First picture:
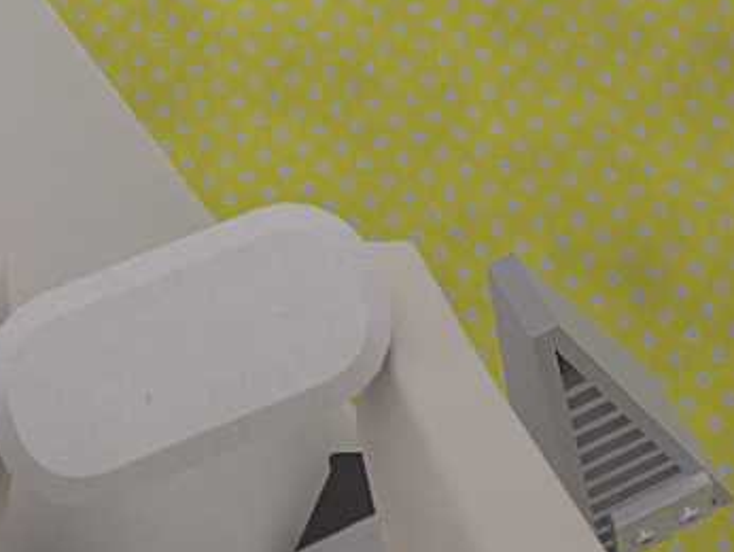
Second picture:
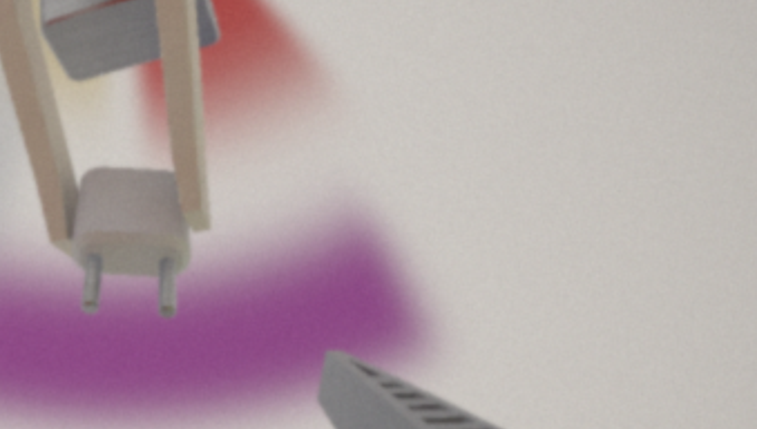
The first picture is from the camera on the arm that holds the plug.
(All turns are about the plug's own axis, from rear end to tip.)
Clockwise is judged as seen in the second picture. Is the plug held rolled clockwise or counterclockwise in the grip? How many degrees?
19° clockwise
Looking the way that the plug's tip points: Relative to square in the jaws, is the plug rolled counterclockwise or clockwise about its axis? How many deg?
19° counterclockwise
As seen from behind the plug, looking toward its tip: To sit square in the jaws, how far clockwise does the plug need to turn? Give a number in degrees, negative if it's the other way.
+19
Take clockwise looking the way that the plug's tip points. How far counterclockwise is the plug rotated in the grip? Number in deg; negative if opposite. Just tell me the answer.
+19
